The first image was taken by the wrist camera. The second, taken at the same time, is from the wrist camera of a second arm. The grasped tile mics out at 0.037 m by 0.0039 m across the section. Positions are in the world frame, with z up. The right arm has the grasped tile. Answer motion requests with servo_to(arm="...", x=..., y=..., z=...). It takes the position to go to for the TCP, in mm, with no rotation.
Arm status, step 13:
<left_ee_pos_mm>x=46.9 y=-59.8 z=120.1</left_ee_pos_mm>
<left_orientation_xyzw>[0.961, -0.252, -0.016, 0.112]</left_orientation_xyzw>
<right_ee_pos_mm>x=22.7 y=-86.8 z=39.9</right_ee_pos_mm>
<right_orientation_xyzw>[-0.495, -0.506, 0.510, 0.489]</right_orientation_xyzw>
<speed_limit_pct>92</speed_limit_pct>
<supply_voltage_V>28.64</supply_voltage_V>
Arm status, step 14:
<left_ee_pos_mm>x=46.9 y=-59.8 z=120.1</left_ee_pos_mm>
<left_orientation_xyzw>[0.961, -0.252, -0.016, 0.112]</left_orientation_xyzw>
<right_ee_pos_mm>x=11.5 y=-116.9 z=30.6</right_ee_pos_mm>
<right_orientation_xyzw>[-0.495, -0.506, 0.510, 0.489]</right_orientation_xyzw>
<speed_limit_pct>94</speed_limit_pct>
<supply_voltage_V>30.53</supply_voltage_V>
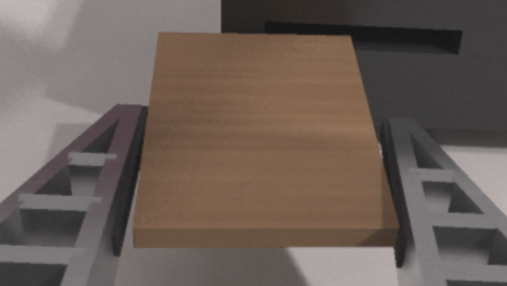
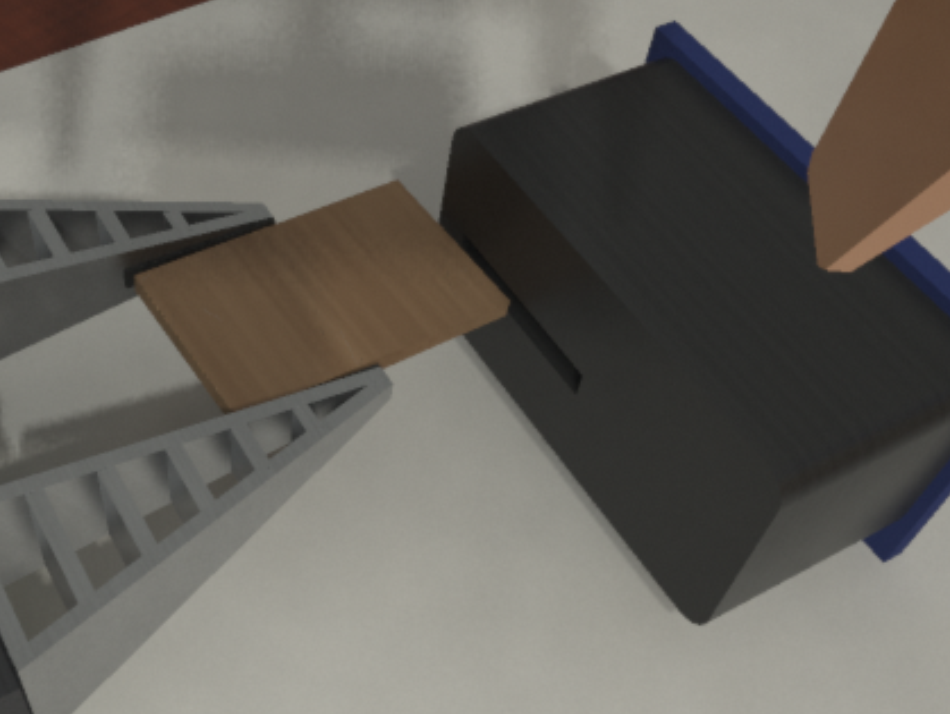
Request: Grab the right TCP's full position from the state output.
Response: x=11.5 y=-116.9 z=30.6

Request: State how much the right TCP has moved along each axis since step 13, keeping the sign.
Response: x=-11.2 y=-30.1 z=-9.3
